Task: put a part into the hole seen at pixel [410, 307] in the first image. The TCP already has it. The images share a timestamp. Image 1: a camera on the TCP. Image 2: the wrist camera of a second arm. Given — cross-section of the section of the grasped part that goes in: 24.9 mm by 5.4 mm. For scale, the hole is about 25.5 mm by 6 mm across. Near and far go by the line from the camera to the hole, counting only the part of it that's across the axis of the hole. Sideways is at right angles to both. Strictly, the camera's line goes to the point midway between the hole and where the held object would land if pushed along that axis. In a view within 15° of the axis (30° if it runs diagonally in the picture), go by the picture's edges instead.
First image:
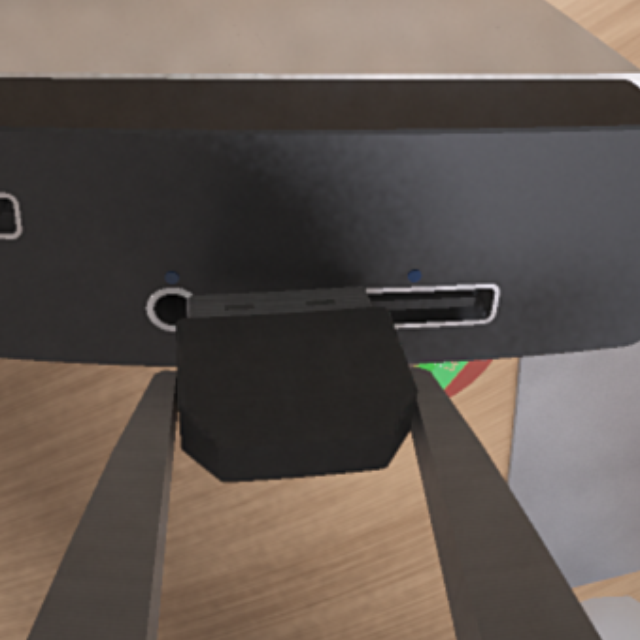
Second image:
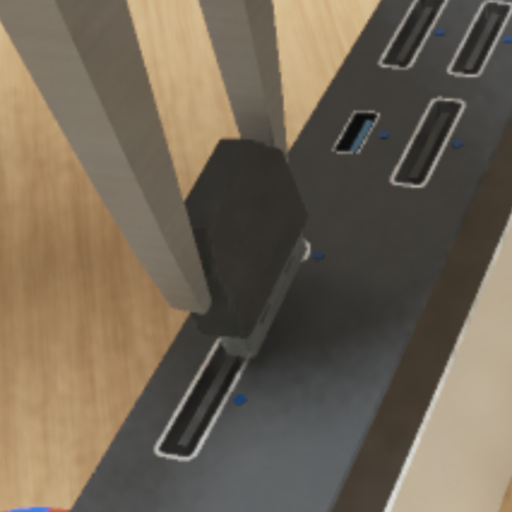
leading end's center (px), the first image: (276, 305)
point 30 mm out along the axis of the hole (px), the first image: (452, 450)
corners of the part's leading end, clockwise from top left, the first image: (186, 294), (366, 284), (363, 314), (187, 324)
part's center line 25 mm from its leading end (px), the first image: (301, 438)
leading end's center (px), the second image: (268, 299)
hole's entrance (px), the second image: (207, 395)
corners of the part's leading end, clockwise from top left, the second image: (281, 244), (309, 247), (255, 358), (225, 355)
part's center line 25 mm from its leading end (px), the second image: (221, 197)
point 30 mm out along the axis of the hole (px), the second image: (161, 262)
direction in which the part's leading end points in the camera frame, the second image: [0.15, 0.67, 0.73]
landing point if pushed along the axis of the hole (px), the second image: (272, 312)
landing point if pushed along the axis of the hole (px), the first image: (276, 293)
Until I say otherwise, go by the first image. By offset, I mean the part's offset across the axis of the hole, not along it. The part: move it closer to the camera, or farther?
Farther
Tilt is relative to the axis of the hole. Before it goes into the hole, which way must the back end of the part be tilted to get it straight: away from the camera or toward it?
The back end must be tilted 5° toward the camera.
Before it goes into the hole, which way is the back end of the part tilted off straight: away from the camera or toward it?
The back end is tilted 5° away from the camera.
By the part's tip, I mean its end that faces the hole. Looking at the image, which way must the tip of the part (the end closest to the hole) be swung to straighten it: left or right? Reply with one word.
right
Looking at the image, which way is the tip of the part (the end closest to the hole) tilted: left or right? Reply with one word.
left
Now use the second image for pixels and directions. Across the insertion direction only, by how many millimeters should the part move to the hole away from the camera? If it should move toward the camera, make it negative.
-14.1 mm
